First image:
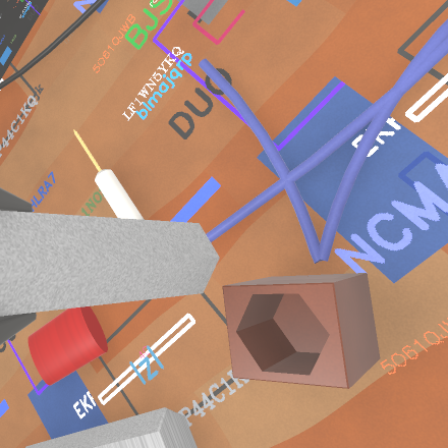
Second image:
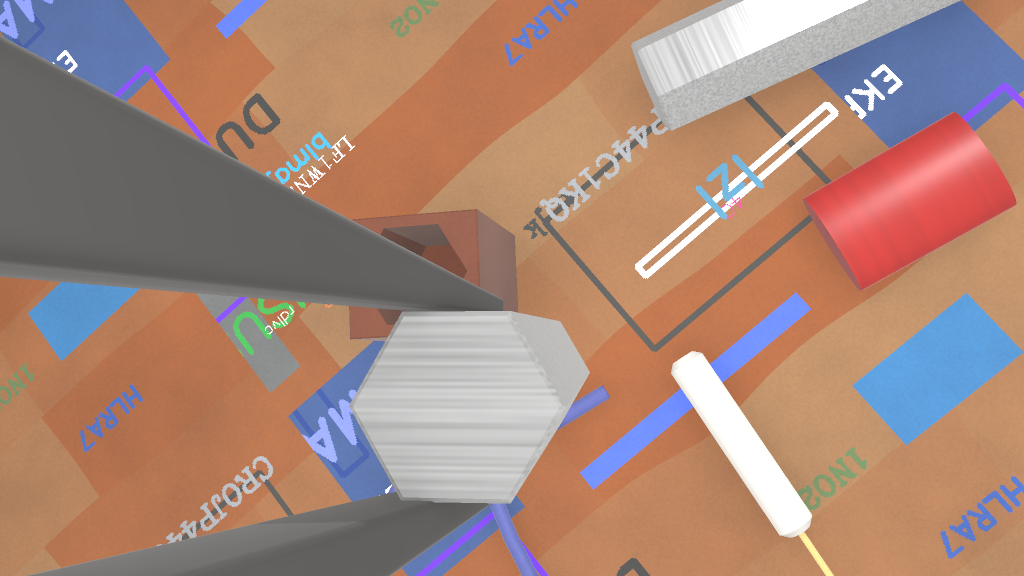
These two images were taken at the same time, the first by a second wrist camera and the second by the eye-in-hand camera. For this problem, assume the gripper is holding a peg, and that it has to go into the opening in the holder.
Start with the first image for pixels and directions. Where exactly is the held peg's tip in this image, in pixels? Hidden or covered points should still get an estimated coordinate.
(184,258)

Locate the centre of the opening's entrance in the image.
(280,333)

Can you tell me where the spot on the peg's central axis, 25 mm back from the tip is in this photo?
(142,259)

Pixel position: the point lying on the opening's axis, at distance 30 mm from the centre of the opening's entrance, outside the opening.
(243,349)

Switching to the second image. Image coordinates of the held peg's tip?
(531,372)

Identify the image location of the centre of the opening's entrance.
(412,274)

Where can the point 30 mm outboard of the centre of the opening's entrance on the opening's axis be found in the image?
(369,261)

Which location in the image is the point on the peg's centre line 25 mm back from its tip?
(519,377)

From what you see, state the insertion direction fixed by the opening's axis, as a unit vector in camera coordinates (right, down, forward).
[0.19, 0.07, 0.98]

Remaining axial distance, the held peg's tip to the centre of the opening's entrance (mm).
1.3 mm

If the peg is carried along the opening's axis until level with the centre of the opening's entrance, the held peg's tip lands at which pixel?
(532,372)

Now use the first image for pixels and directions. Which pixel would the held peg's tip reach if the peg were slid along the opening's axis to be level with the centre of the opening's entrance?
(186,258)

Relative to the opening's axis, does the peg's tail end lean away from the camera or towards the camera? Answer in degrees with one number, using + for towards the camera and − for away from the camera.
-4

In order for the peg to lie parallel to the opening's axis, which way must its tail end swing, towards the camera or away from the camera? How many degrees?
4 degrees towards

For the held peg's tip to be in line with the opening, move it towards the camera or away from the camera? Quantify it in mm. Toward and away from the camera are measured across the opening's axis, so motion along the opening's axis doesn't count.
24.5 mm towards

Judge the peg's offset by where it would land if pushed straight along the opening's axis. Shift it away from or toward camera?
Toward

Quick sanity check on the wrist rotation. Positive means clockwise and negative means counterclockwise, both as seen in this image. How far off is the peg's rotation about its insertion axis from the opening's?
3°

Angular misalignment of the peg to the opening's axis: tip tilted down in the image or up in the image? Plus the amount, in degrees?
3 degrees down

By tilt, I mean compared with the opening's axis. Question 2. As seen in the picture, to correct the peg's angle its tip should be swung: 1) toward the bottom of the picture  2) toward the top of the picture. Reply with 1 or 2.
2

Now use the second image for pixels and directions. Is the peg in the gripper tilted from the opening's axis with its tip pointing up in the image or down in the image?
Up

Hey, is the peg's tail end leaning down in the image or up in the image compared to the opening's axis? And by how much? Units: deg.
2 degrees down
